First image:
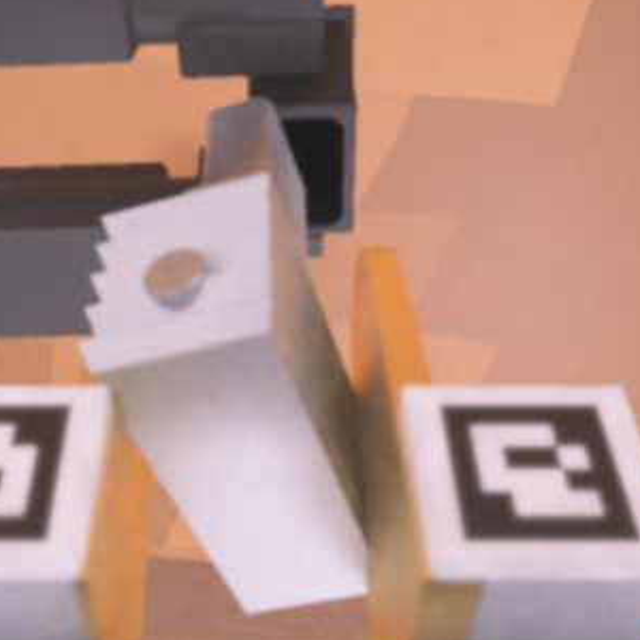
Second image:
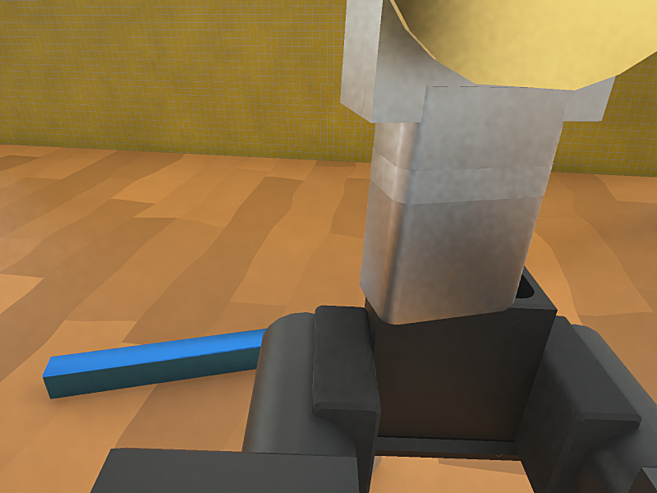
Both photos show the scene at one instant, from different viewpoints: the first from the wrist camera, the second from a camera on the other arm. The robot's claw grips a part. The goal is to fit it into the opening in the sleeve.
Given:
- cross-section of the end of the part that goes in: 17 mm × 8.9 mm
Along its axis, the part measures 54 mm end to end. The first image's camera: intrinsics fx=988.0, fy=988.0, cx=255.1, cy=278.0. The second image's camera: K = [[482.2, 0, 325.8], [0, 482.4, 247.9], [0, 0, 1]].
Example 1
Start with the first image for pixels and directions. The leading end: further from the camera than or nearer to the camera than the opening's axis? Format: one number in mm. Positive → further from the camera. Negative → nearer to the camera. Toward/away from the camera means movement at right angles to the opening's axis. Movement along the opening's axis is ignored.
-4.3

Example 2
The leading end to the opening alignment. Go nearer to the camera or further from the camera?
further

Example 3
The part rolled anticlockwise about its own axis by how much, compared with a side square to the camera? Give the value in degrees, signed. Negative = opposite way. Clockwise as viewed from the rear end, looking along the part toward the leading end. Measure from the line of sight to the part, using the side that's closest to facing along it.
18

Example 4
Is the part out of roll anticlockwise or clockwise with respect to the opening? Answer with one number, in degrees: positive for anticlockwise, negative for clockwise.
16

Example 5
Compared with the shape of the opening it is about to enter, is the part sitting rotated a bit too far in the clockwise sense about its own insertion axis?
No

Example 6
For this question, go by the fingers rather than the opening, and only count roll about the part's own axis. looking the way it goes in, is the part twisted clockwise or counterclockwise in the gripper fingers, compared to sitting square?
counterclockwise

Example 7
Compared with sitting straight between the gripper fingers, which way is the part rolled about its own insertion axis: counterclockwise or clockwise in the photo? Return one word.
counterclockwise

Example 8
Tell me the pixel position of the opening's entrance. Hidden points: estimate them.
[306, 175]

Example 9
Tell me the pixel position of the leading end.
[256, 153]

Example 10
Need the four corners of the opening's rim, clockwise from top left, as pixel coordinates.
[266, 119], [345, 116], [343, 226], [270, 229]

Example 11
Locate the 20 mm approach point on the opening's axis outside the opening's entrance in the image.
[312, 273]

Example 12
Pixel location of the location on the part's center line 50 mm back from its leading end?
[256, 458]

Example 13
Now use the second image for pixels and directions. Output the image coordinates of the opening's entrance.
[456, 274]

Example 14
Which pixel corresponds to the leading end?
[434, 297]

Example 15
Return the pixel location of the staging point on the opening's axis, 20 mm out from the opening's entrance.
[488, 120]

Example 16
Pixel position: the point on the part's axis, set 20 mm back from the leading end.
[466, 127]

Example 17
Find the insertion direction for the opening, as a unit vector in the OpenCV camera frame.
[-0.06, 0.89, 0.46]

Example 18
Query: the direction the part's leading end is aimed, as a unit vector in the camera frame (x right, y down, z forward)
[-0.06, 0.89, 0.46]

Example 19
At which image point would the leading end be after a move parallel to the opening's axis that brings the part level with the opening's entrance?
[434, 301]

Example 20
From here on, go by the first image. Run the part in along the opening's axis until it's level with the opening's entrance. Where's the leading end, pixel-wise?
[256, 150]
